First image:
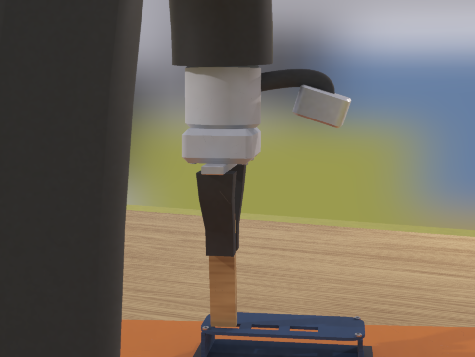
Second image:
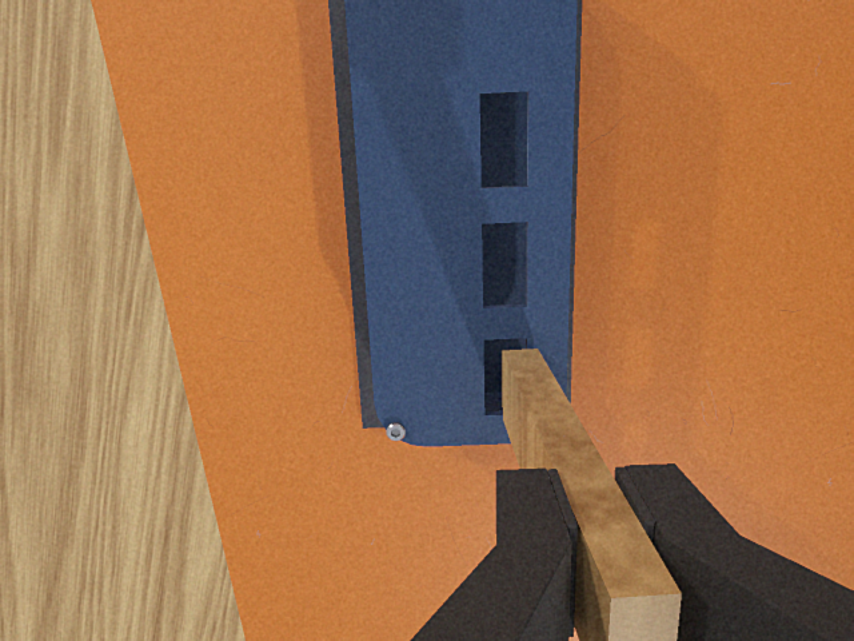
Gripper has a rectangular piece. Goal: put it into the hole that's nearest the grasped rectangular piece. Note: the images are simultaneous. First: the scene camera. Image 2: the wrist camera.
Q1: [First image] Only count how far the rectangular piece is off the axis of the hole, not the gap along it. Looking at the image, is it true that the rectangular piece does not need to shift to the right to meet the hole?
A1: No
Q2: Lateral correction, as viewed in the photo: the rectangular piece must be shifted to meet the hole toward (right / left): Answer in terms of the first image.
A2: Right
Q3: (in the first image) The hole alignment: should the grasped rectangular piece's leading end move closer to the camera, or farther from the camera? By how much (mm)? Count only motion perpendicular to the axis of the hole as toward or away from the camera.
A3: 3 mm farther
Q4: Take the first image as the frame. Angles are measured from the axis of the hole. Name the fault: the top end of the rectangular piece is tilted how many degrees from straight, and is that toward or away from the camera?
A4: 2 degrees toward the camera
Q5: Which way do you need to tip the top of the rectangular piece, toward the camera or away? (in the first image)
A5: away
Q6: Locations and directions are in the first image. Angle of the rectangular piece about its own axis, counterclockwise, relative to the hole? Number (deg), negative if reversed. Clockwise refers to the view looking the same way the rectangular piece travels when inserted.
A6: 0
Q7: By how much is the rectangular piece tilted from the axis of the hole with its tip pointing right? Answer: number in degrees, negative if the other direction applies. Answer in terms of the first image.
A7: 1
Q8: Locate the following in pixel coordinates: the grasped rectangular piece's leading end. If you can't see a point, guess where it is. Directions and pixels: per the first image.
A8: (224, 324)
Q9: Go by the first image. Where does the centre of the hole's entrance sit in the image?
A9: (226, 325)
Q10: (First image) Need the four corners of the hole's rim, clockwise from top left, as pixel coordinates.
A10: (214, 322), (241, 323), (239, 328), (211, 327)
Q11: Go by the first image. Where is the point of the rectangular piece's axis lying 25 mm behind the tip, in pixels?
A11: (223, 294)
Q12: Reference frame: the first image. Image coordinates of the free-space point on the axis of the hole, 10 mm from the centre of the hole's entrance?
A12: (226, 313)
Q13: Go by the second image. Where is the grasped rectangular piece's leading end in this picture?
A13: (519, 384)
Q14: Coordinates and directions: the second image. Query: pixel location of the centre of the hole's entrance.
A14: (505, 377)
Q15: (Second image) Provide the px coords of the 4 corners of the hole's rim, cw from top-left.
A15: (483, 339), (527, 338), (526, 414), (484, 415)
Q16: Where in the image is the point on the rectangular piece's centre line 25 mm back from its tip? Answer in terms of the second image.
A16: (540, 429)
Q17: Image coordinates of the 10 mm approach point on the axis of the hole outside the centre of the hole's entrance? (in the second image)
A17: (510, 393)
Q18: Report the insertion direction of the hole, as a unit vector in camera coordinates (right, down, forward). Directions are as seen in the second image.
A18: [0.01, -0.31, 0.95]
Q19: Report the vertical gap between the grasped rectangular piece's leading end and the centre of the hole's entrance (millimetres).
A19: 2
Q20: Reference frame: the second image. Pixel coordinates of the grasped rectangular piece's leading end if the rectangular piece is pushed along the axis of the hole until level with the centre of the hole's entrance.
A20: (519, 381)
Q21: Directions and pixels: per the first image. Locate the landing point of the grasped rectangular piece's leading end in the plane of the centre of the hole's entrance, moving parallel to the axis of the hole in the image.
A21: (224, 326)
